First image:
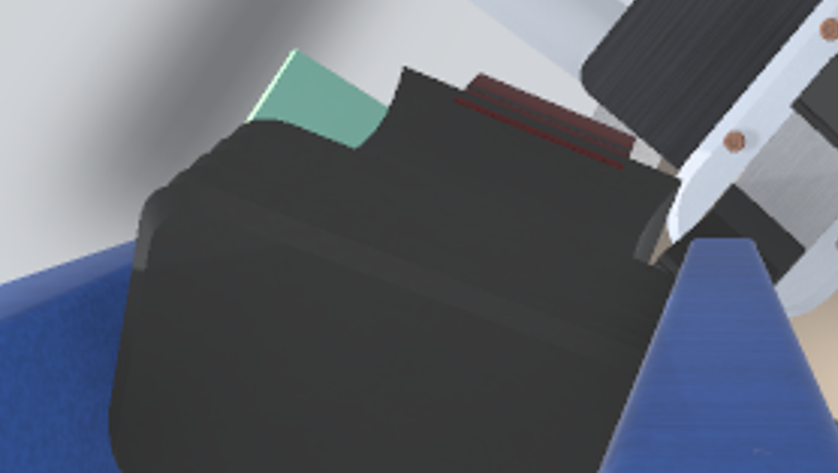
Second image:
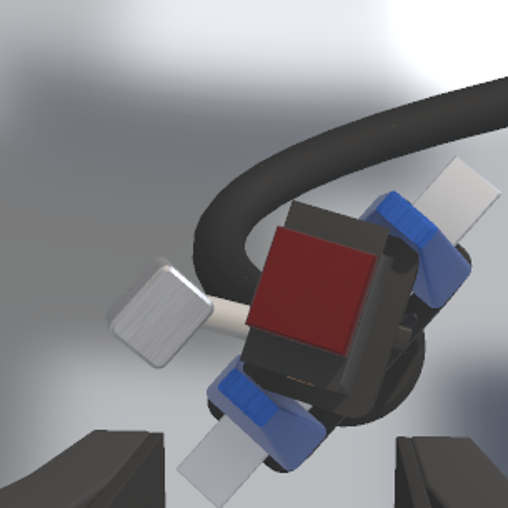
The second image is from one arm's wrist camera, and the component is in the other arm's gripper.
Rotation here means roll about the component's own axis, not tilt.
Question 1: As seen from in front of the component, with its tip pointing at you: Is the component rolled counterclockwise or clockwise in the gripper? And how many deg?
Counterclockwise, 24 degrees
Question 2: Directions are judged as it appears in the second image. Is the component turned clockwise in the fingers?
No
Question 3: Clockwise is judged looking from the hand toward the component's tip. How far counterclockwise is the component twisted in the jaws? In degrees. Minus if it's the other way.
-24
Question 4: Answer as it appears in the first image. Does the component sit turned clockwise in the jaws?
Yes
